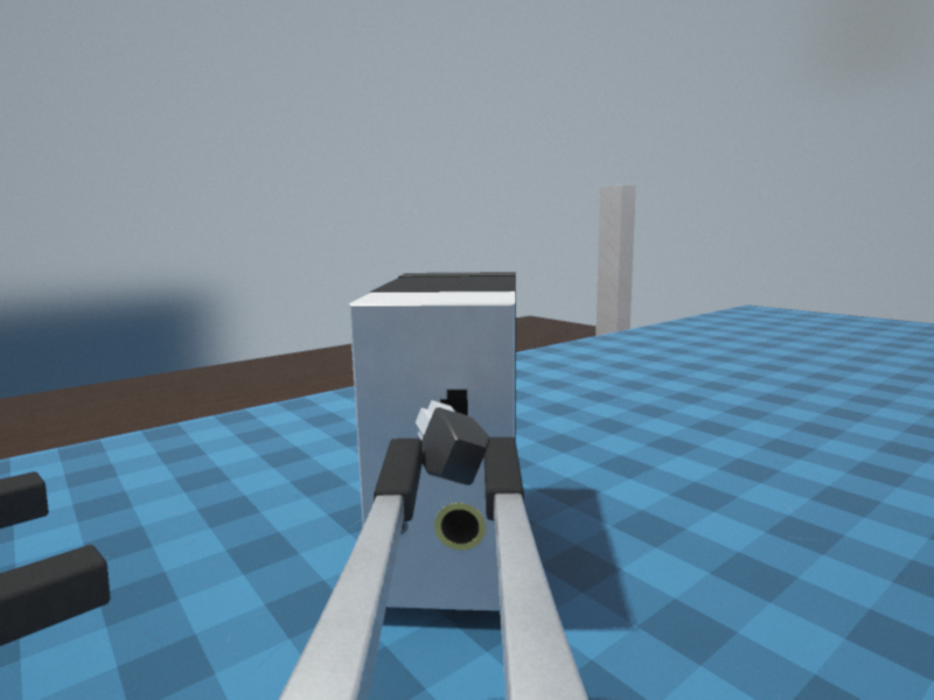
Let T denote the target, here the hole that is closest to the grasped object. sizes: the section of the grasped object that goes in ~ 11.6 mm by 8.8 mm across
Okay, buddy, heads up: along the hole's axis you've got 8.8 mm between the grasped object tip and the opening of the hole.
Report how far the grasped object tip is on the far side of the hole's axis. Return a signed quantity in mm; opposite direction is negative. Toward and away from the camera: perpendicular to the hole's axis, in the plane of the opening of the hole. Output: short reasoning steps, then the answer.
Tip at x=434, y=419, hole at x=457, y=406
Gap along the axis ≈ 8.8 mm
Pushed straight in, it lands at x=437, y=411
Its miss has a component of 10.6 px farther from the camera
Scale that way ≈ 2.85 px/mm
Offset = 10.6 / 2.85 = 3.7 mm
So: +3.7

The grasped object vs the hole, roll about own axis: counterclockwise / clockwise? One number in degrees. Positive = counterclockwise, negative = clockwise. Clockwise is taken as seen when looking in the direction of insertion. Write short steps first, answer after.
Across its tip, its midline runs from x=427, y=436 to x=440, y=403
Matched to the hole, that would run from x=434, y=437 to x=433, y=402
So it's rolled about 24° clockwise
So: -24

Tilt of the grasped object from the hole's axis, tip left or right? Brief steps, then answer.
Tip at x=434, y=419
30 mm back along its center line: x=459, y=455
If it were straight, that would be at x=419, y=457
The difference has a component of 37.4 px right
At about 3.72 px/mm, that's 37.4 / 3.72 = 10.1 mm
Its tail end leans asin(10.1 / 30) = 20° that way, so its tip points left
So: Left

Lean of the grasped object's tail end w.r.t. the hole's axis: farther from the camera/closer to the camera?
Closer

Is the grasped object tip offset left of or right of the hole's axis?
Left

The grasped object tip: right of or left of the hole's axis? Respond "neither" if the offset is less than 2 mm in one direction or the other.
Left

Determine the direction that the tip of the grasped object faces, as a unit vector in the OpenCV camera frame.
[-0.28, -0.19, 0.94]

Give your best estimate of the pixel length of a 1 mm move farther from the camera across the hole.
2.9

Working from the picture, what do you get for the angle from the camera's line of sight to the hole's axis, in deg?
19 degrees
